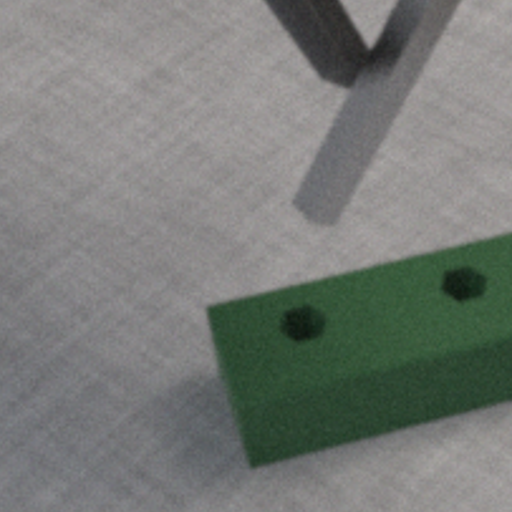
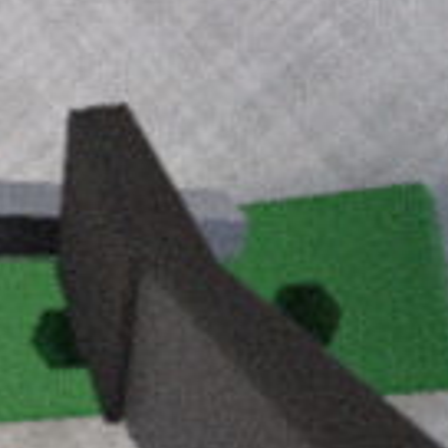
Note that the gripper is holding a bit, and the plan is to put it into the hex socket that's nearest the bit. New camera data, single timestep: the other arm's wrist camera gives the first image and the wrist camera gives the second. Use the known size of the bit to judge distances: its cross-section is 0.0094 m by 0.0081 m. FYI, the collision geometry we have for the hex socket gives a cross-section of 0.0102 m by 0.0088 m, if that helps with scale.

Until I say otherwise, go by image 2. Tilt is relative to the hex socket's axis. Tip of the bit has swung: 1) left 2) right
2
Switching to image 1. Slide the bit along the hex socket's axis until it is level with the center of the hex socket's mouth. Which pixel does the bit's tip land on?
x=328, y=354
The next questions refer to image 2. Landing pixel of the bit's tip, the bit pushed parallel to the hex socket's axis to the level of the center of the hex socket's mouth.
x=273, y=249
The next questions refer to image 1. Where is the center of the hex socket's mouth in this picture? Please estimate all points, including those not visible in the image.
x=303, y=323
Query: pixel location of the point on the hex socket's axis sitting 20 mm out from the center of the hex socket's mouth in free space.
x=294, y=248
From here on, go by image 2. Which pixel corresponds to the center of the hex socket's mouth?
x=303, y=315
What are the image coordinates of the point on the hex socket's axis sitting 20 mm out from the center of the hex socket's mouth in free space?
x=278, y=309
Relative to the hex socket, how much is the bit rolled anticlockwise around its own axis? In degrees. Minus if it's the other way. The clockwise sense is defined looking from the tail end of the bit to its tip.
1
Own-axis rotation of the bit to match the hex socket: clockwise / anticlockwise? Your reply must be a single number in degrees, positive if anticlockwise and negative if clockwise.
-1
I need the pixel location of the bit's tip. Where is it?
x=218, y=227
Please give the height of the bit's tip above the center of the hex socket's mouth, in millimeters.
36.4 mm
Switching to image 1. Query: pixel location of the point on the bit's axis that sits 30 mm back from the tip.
x=395, y=61
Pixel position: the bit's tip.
x=314, y=210
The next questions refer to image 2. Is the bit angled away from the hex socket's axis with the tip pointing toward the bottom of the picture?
no
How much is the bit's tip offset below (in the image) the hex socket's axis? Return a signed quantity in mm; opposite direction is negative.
-8.9
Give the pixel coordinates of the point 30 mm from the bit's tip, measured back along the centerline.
x=26, y=222
